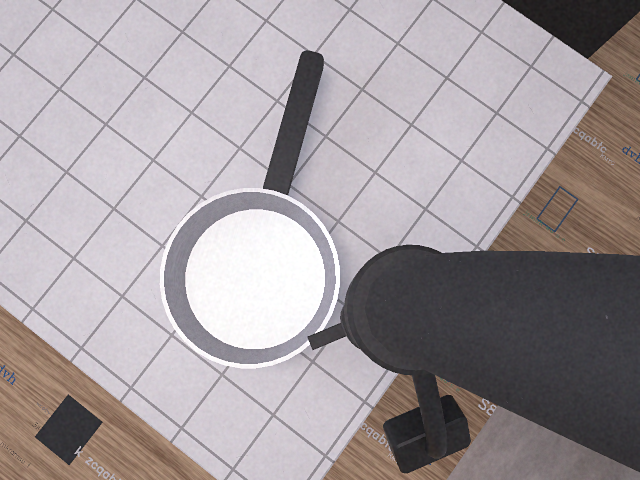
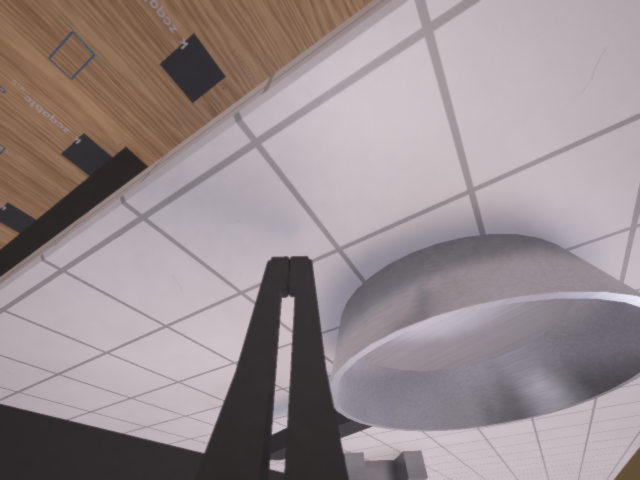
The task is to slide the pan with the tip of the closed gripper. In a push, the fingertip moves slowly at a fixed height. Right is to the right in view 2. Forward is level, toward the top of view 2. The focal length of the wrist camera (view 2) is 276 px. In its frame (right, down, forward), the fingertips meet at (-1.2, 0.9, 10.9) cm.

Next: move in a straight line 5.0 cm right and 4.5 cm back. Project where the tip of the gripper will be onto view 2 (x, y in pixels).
(395, 321)

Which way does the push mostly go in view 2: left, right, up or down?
right

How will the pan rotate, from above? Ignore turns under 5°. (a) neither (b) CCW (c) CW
a

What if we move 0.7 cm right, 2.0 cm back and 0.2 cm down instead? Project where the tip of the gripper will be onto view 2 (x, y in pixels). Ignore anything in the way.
(308, 288)
